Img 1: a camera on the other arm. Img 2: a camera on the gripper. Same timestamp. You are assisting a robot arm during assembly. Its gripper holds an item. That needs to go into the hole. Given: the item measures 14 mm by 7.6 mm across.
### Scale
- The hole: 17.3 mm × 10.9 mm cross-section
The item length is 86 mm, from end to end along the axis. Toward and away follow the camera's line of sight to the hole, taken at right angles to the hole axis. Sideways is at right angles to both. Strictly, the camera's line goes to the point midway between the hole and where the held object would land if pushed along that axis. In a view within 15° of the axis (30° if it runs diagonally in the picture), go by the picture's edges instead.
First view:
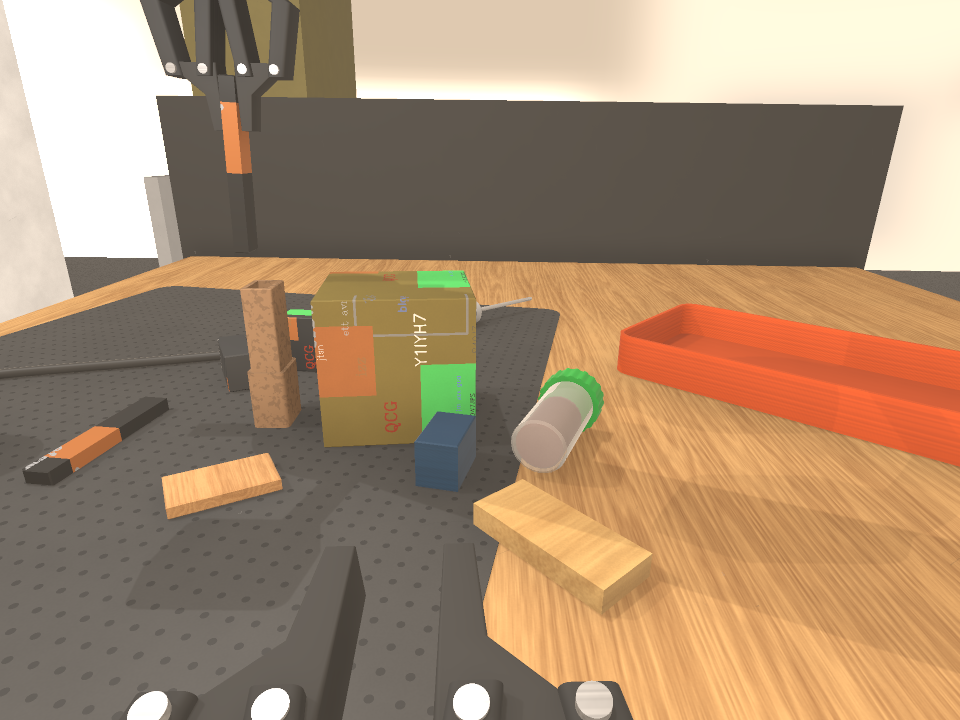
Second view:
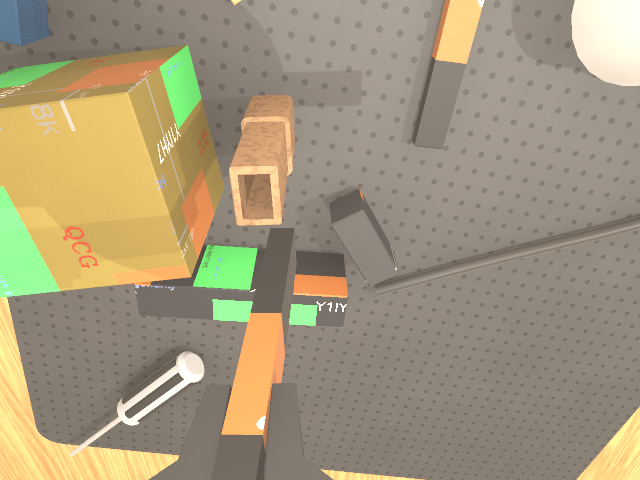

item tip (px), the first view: (246, 251)
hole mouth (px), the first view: (262, 284)
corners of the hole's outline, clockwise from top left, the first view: (246, 287), (257, 280), (277, 281), (267, 288)
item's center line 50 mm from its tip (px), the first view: (237, 153)
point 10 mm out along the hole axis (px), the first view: (260, 265)
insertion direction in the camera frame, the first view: [-0.01, 0.94, 0.35]
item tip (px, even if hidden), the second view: (283, 245)
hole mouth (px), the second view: (256, 197)
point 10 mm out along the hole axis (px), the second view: (252, 211)
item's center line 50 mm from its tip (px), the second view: (262, 363)
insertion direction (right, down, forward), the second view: [-0.01, -0.54, 0.84]
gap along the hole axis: 16 mm
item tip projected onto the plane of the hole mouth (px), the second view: (286, 220)
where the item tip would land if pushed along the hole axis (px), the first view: (250, 280)
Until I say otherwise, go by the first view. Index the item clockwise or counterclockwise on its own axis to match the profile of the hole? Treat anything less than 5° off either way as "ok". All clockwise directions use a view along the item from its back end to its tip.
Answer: ok
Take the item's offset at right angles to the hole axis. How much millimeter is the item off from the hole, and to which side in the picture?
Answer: 6 mm to the left
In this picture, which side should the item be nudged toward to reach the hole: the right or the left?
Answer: It should be nudged toward the right.
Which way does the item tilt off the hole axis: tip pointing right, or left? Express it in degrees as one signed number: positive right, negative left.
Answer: -2
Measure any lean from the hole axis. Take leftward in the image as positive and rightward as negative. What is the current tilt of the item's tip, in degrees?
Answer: 2°
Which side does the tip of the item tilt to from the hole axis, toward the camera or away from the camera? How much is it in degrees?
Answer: away, 1°
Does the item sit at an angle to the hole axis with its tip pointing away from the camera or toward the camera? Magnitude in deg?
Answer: away, 1°
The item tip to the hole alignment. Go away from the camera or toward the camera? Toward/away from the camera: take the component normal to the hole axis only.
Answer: toward
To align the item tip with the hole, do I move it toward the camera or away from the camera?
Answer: toward
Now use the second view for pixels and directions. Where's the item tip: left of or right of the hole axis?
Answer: right
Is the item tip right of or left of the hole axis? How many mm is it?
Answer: right, 12 mm
